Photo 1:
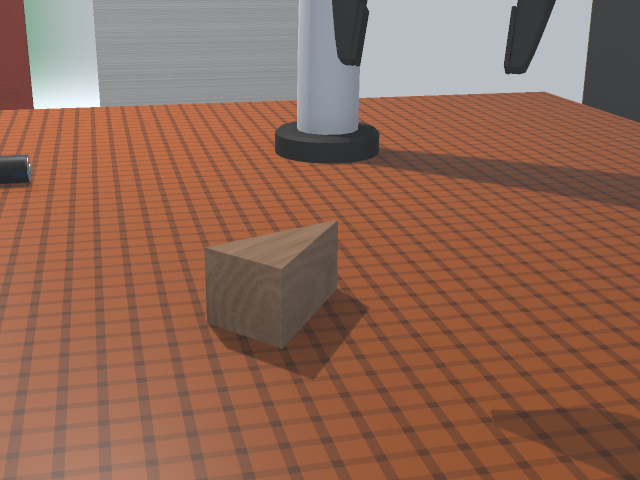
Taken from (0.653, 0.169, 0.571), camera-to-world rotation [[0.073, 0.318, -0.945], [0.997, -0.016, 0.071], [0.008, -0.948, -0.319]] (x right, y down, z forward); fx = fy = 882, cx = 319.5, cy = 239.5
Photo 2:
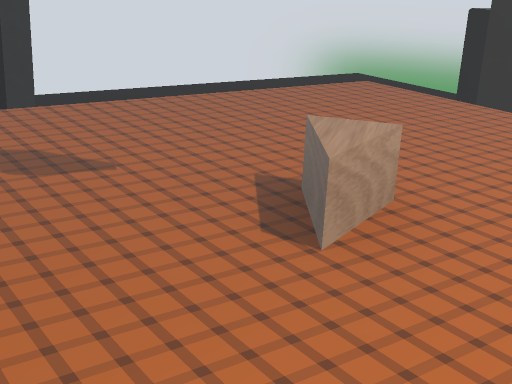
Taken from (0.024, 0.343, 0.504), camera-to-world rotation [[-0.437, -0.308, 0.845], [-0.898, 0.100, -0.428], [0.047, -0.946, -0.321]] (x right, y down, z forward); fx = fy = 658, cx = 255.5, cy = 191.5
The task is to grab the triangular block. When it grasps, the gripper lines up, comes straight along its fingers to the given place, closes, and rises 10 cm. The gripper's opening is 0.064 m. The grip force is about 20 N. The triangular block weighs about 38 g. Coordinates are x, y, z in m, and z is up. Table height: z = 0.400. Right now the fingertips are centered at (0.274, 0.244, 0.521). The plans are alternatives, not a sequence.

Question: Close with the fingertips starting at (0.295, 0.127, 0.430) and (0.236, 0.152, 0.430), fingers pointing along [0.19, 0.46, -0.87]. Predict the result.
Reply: The fingers miss it, and close on air.

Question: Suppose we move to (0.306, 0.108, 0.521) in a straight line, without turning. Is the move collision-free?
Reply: Yes

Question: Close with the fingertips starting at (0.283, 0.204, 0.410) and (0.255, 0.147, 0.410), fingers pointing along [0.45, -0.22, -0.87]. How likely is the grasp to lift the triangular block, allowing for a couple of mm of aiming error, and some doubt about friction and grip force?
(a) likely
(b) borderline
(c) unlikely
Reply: a
